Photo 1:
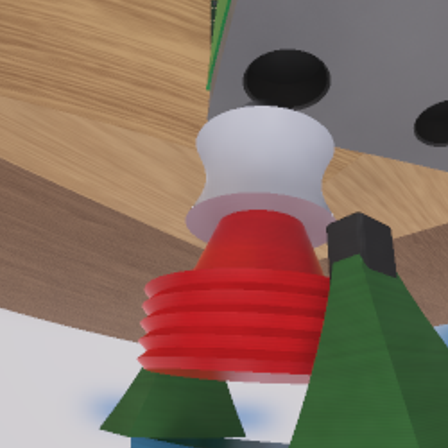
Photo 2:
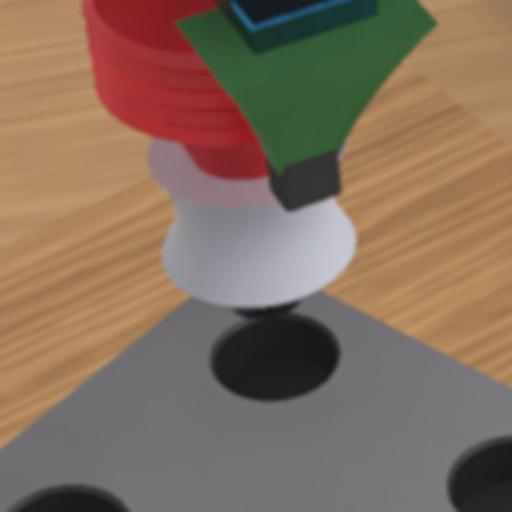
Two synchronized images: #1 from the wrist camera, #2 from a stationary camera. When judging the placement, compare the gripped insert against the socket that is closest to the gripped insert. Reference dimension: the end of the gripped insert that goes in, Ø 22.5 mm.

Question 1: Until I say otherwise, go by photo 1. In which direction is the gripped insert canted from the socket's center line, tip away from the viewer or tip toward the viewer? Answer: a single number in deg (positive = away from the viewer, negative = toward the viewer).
-2.6

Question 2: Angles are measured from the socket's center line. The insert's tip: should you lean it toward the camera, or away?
away

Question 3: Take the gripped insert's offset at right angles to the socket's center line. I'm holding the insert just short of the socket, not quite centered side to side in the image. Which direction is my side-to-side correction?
Rightward.

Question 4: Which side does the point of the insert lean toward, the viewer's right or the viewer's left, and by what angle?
The viewer's right, 2.5°

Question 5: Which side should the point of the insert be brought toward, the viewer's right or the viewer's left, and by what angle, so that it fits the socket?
The viewer's left, 2.5°

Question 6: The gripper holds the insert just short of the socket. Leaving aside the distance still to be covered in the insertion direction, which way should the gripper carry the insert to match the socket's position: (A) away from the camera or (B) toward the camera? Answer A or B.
B

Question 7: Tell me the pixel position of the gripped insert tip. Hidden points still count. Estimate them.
(266, 117)

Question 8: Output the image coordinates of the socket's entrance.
(286, 82)

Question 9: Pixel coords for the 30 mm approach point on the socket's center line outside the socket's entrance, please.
(290, 160)

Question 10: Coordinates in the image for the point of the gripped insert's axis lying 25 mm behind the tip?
(263, 188)

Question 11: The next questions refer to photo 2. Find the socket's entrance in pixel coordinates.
(275, 355)

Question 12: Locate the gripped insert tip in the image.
(265, 293)

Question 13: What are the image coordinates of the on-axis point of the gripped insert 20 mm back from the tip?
(255, 215)

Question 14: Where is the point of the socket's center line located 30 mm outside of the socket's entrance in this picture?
(264, 245)

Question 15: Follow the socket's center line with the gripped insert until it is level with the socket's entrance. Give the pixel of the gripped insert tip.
(268, 331)

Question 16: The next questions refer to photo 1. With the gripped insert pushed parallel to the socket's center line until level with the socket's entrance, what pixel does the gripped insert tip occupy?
(266, 92)

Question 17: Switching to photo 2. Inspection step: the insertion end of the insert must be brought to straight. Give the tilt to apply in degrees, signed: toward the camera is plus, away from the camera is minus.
-3.5°

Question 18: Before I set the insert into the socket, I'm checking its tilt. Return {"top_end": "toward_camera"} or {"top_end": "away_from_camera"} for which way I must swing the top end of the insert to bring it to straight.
{"top_end": "toward_camera"}
